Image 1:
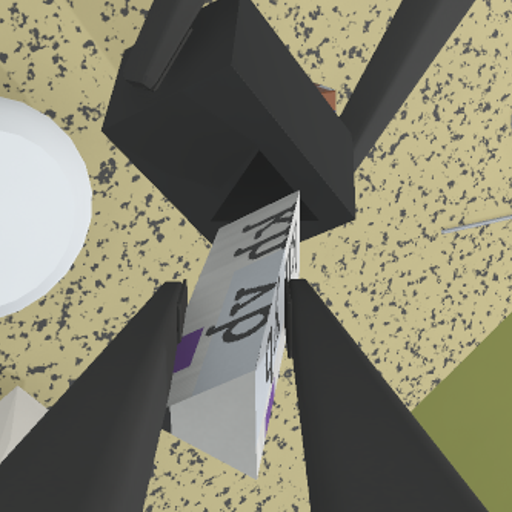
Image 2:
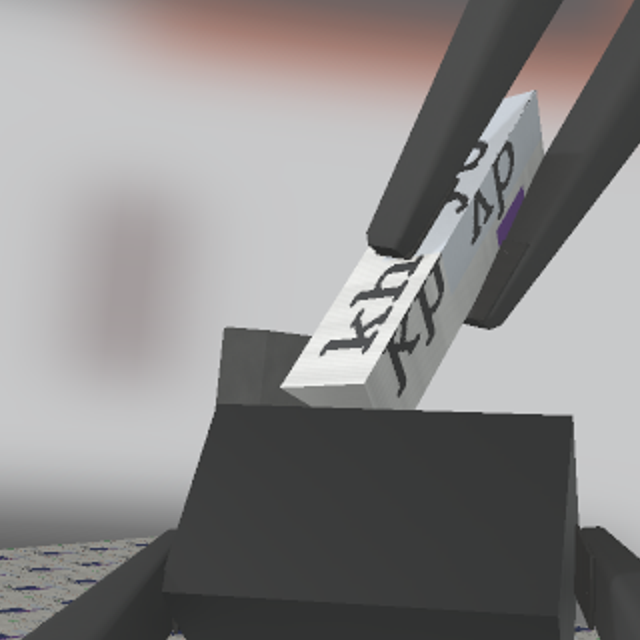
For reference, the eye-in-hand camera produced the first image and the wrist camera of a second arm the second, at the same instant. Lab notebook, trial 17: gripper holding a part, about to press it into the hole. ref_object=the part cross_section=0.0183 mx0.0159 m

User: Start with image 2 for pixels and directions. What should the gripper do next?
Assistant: Swing the part's tail end 16 degrees left and 11 degrees away from the camera, pivoting on its tip. Roll it 31 degrees counterclockwise, as seen from its tail end. Shift the part 2.2 mm right and 0.9 mm away from the camera. Then push it straight in.
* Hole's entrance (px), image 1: (263, 198)
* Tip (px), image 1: (272, 231)
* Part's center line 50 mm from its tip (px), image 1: (227, 389)
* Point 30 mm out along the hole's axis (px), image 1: (254, 316)
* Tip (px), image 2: (344, 409)
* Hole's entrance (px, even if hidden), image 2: (347, 467)
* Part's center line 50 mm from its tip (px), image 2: (492, 158)
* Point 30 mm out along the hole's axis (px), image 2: (383, 303)
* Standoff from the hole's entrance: 8.5 mm
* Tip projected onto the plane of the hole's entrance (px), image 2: (332, 460)
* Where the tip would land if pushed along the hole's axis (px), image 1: (274, 201)
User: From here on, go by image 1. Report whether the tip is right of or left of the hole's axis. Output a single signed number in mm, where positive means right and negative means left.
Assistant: 2.3
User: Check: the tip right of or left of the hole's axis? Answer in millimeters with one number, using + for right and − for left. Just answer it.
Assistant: 2.3
